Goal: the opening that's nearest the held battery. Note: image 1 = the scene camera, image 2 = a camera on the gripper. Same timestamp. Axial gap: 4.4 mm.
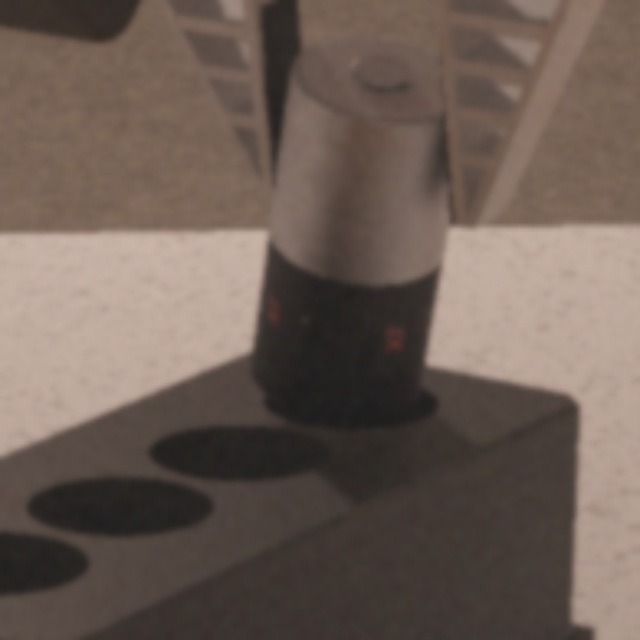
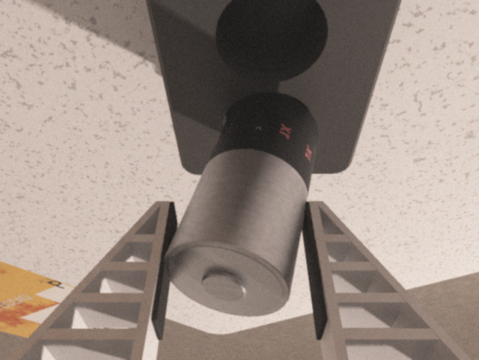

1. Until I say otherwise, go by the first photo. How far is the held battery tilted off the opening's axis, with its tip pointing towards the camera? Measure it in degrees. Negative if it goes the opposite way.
-15

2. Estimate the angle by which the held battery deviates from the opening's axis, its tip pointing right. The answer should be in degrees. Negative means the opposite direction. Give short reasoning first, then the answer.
Tip at (335,377)
50 mm back along its center line: (382,77)
If it were straight, that would be at (342,43)
The difference has a component of 40.9 px right
At about 6.98 px/mm, that's 40.9 / 6.98 = 5.9 mm
Its rear end leans asin(5.9 / 50) = 7° that way, so its tip points left
Final answer: -7

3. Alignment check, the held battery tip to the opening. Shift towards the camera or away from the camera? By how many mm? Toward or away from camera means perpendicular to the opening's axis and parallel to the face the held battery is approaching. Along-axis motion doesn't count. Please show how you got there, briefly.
The first photo: tip at (335,377), opening at (351,402)
The second photo: tip at (272,131), opening at (267,126)
Let g be the gap along the axis, d the offset away from the first photo's camera, and s the offset to the right in the first photo
s ≈ -2.4 mm
In the first photo it looks 3.7 mm out along the axis: 0.95 g + 0.3 d = 3.7
In the second photo it looks 1.3 mm across the axis (right is positive): 0.49 d - 0.87 s = 1.3
Solving: g = 4.4 mm, d = -1.6 mm
Final answer: 1.6 mm away

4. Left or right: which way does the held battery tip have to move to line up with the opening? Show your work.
Tip at (335,377), opening at (351,402)
Gap along the axis ≈ 4.4 mm
Pushed straight in, it lands at (334,405)
Its miss has a component of 16.1 px left
Scale that way ≈ 6.7 px/mm
Offset = 16.1 / 6.7 = 2.4 mm
Final answer: right
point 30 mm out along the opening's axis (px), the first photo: (355,206)
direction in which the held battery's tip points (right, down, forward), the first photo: [-0.09, 0.78, 0.61]
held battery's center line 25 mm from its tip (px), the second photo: (252,194)
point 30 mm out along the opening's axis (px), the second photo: (271,213)
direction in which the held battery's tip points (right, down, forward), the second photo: [0.24, -0.68, 0.69]
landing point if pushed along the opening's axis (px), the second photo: (271,120)

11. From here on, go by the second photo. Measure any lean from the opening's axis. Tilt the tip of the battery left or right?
Left

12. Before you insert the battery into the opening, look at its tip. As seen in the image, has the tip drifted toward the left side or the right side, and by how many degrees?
The right side, 13 degrees

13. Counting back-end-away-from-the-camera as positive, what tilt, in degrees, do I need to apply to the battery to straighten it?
10 degrees

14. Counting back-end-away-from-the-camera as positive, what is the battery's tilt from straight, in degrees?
-10 degrees
